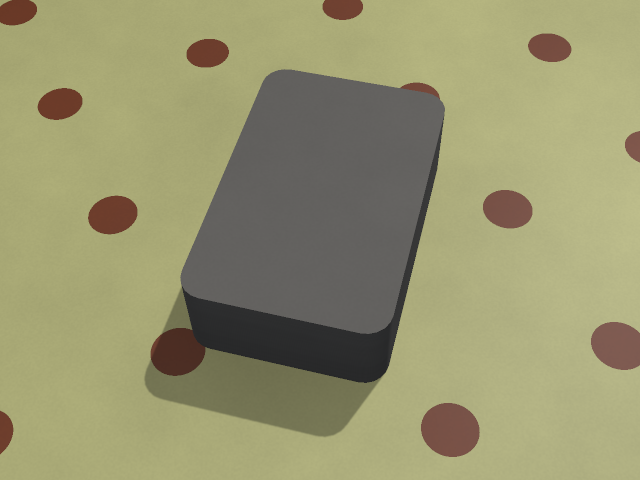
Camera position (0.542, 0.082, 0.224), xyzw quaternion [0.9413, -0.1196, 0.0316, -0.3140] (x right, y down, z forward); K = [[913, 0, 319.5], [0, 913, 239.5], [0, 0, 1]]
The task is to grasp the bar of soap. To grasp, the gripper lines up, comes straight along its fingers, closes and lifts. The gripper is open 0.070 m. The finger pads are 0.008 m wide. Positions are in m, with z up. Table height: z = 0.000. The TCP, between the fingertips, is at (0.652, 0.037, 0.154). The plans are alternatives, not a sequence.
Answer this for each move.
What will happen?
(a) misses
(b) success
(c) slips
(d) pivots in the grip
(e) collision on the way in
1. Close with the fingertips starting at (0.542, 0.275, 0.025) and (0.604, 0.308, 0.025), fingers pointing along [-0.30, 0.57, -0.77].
c
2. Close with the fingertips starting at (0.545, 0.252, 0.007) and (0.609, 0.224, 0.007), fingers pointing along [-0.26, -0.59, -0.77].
b
